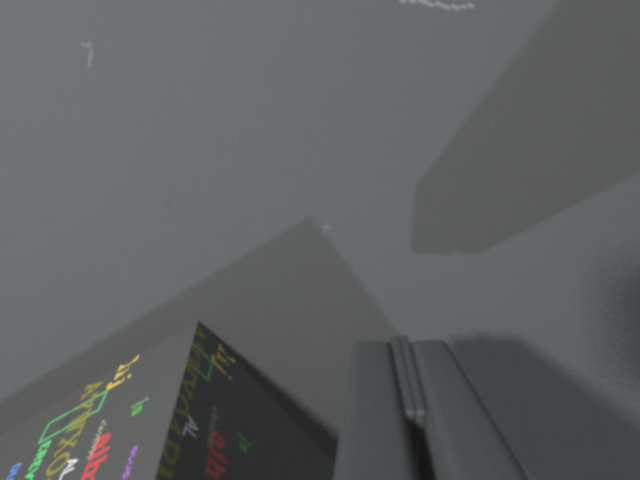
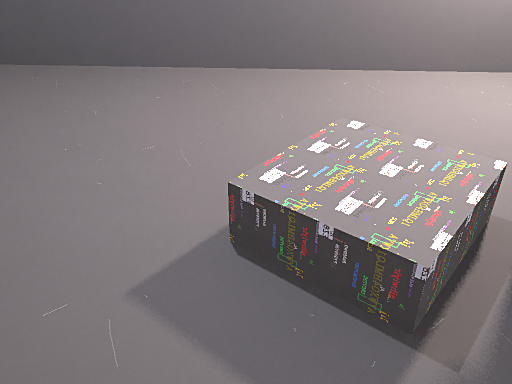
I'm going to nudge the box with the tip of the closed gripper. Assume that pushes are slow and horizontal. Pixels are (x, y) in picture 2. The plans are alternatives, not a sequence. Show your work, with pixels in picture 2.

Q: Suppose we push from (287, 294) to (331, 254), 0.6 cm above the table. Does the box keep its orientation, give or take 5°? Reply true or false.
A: Center of mass: (368, 201)
The line of the push goes through the center of mass.
That leaves almost no lever to turn it.
Answer: true

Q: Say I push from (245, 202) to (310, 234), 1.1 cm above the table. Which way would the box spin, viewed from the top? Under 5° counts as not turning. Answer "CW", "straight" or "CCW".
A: Center of mass: (368, 201)
Looking along the push, its line passes 5.8 cm right of the center of mass.
Pushing on the right turns it counterclockwise.
Answer: CCW

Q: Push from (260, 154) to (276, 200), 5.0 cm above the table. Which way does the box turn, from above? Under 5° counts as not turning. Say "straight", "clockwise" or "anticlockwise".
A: Center of mass: (368, 201)
Looking along the push, its line passes 9.7 cm right of the center of mass.
Pushing on the right turns it counterclockwise.
Answer: anticlockwise

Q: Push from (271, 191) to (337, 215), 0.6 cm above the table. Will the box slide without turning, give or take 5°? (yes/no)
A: Center of mass: (368, 201)
Looking along the push, its line passes 0.1 cm right of the center of mass.
That leaves almost no lever to turn it.
Answer: yes

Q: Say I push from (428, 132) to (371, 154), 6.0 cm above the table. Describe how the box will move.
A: Center of mass: (368, 201)
Looking along the push, its line passes 3.7 cm right of the center of mass.
Pushing on the right turns it counterclockwise.
Answer: It slides, and turns counterclockwise by about 10° (seen from above).

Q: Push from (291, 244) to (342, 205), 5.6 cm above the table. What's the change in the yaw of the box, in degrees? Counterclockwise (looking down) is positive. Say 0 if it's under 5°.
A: Center of mass: (368, 201)
The line of the push goes through the center of mass.
That leaves almost no lever to turn it.
Answer: 0
